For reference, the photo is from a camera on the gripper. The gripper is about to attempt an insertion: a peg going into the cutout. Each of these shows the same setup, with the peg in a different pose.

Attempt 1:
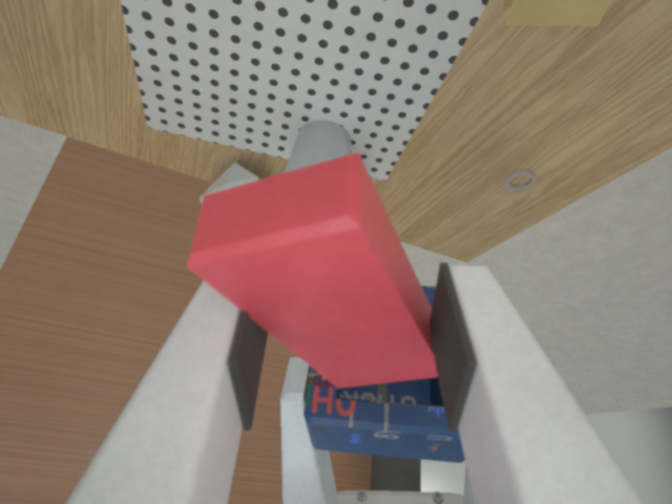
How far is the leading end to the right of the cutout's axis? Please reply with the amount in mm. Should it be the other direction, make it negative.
-2

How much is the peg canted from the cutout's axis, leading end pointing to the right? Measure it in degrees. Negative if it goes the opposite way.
20.1

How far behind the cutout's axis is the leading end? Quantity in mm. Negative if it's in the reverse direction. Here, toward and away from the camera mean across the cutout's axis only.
-2
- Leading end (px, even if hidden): [389, 357]
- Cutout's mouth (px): [393, 370]

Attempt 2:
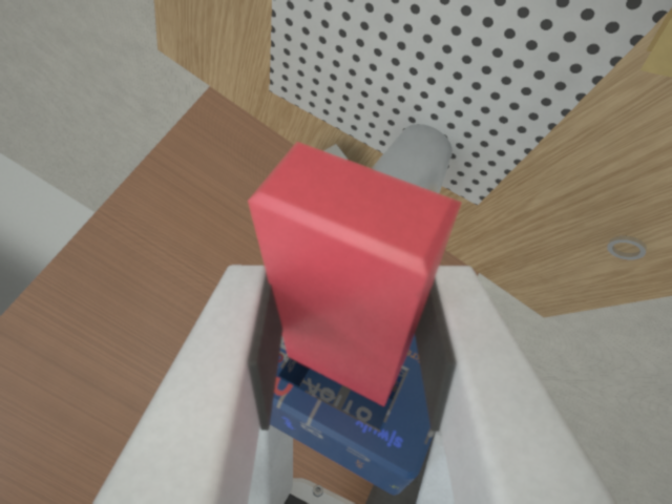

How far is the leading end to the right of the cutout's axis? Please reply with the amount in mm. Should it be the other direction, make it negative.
1

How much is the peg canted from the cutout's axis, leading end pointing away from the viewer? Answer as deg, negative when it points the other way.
0.2

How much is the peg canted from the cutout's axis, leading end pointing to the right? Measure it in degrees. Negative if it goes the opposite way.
-0.3

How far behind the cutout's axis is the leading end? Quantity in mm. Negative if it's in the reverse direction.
0
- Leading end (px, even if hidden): [346, 358]
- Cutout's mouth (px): [342, 372]

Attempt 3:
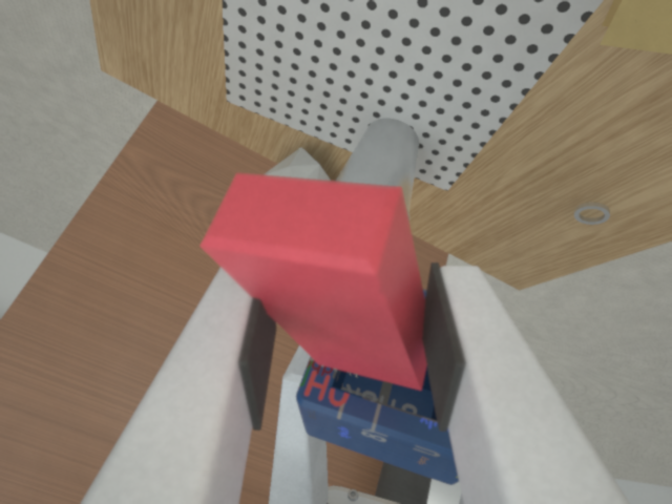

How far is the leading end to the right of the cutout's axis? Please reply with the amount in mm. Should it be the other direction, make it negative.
-6

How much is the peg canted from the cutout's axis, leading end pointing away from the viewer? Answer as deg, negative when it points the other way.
7.2

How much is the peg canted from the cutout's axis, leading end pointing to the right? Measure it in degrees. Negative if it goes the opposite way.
12.6

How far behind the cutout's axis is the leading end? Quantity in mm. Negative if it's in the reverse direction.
0
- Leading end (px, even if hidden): [375, 352]
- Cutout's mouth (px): [394, 372]

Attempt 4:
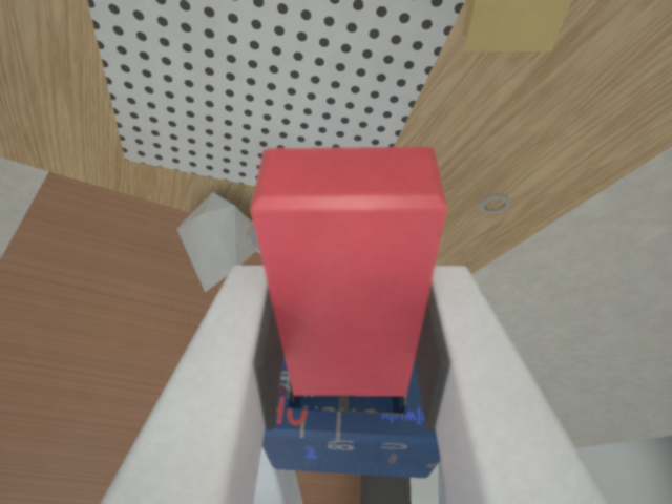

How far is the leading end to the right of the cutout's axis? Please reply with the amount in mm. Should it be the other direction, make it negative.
0

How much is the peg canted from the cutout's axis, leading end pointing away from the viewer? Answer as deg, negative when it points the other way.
-2.7

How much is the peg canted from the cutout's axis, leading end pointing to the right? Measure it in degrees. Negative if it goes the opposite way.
1.5

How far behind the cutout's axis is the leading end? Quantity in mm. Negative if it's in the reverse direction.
-2
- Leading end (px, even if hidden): [349, 371]
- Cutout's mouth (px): [347, 377]

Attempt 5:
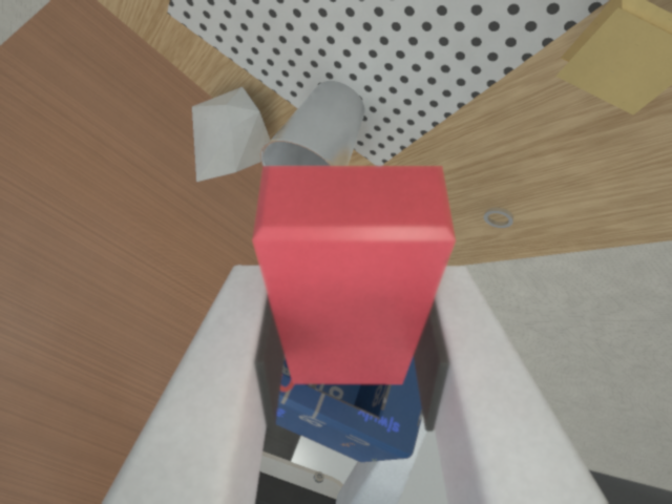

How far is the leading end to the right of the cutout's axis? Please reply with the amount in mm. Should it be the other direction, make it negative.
-2

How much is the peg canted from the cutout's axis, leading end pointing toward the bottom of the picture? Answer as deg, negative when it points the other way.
7.0

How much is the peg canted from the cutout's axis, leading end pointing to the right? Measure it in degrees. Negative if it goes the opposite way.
16.5

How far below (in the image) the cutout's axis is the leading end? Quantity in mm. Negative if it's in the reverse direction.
1
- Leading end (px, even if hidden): [347, 358]
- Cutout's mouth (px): [340, 365]

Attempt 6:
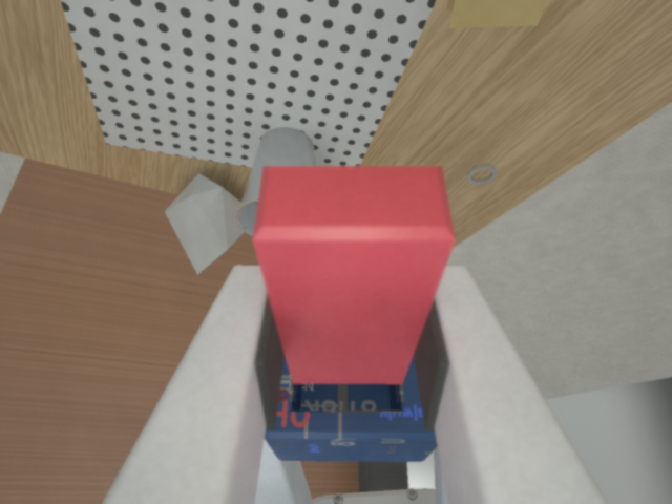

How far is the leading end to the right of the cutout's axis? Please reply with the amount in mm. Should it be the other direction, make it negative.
0

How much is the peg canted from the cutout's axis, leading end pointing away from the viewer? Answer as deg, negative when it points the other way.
0.0

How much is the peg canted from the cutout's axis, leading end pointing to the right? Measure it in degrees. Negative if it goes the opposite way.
0.0

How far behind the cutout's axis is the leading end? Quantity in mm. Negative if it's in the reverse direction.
0
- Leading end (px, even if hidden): [347, 358]
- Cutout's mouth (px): [346, 378]

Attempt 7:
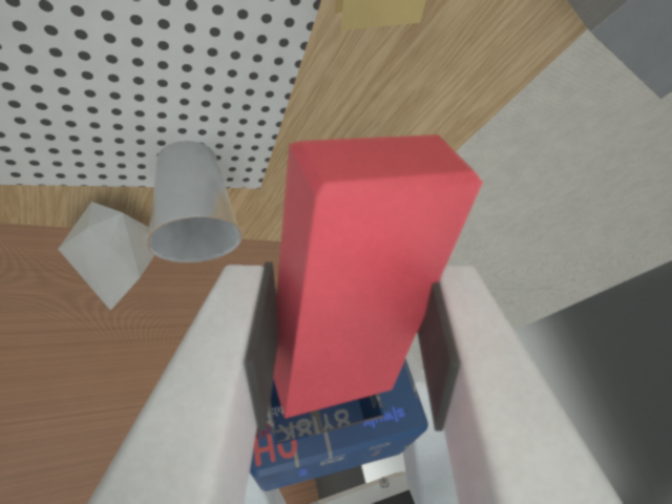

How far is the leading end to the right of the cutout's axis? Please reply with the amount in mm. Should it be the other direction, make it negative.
1

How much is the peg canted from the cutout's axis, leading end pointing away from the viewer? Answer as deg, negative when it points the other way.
-14.2

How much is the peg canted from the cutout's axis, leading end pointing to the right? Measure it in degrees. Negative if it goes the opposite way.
-2.0

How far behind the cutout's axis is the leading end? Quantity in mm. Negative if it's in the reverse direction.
-2
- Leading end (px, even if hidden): [330, 380]
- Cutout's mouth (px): [323, 397]

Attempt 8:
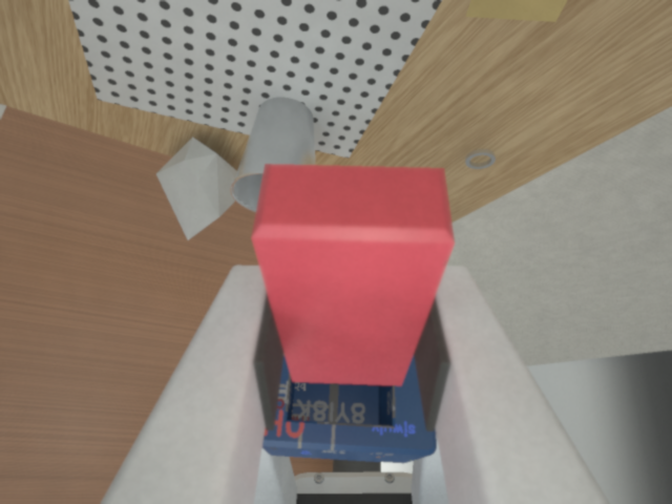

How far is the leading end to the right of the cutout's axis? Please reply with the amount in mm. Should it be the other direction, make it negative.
0

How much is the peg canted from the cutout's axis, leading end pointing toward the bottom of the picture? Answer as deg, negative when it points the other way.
5.4

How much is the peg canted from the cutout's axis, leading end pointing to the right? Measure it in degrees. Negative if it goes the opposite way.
3.5

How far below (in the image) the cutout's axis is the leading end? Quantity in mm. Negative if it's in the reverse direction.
-4
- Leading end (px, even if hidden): [347, 358]
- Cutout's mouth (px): [341, 391]
